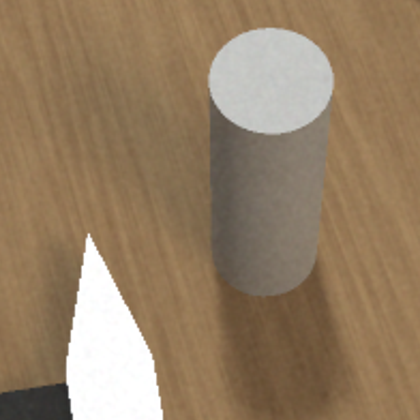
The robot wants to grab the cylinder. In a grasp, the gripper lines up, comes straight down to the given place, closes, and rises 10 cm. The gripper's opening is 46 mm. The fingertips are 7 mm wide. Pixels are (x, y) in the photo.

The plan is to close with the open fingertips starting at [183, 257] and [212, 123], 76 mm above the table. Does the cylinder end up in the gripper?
No.
